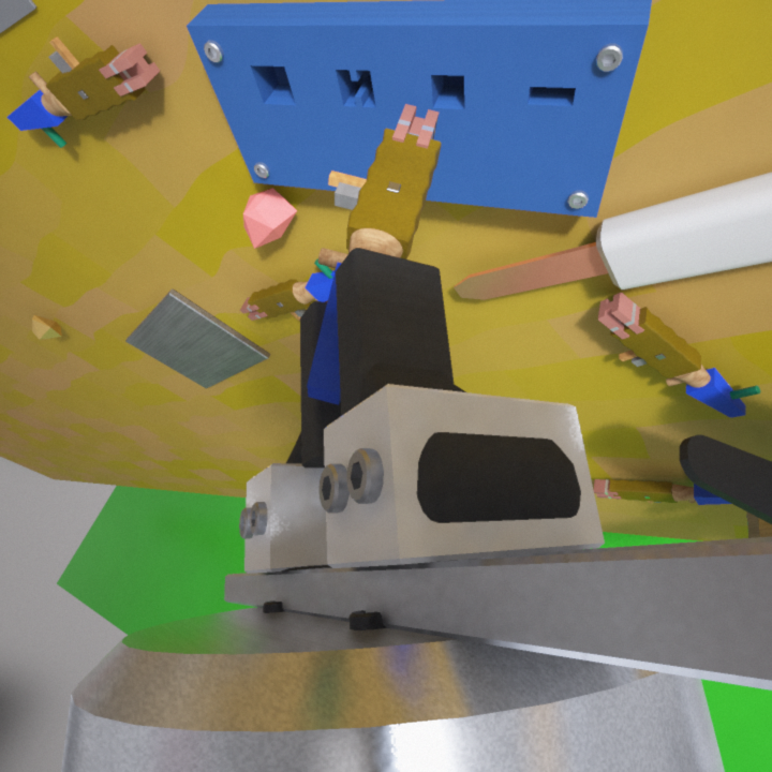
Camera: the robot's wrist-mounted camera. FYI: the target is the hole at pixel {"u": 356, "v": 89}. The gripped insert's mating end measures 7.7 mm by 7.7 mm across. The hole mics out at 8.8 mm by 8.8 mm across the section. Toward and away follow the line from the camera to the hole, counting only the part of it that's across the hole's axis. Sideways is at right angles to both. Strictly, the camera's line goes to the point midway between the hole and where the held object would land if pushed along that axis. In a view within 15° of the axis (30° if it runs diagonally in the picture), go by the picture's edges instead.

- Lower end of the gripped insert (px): [420, 123]
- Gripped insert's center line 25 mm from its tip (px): [394, 194]
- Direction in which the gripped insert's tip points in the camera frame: [0.24, -0.84, 0.49]
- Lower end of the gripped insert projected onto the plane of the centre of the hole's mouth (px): [428, 105]
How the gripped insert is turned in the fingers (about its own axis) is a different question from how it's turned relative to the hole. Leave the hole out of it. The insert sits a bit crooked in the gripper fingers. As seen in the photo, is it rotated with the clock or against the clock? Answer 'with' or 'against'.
against
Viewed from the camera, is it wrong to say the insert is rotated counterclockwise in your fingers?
No
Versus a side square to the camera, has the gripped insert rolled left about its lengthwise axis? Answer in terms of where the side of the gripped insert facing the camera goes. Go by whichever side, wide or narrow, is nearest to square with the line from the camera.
Yes
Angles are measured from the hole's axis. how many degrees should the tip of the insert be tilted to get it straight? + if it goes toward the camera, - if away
+3°
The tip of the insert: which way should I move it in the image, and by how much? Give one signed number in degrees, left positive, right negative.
-4°
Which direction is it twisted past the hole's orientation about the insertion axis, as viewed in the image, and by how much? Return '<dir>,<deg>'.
clockwise,14
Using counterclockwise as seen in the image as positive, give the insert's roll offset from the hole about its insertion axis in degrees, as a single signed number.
-14
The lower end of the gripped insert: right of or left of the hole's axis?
Right
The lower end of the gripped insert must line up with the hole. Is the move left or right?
Left
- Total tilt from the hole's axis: 4°
